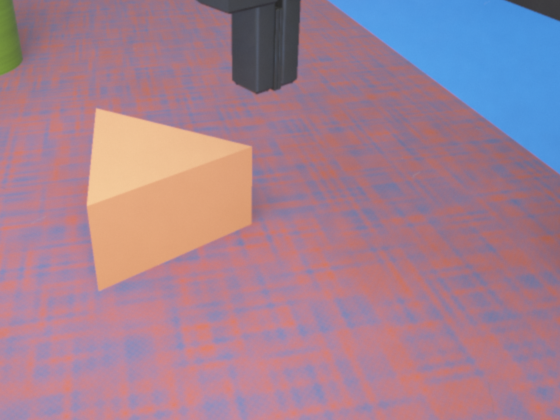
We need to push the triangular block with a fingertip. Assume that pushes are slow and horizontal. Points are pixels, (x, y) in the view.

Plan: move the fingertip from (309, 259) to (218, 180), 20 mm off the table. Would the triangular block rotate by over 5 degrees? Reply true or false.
true
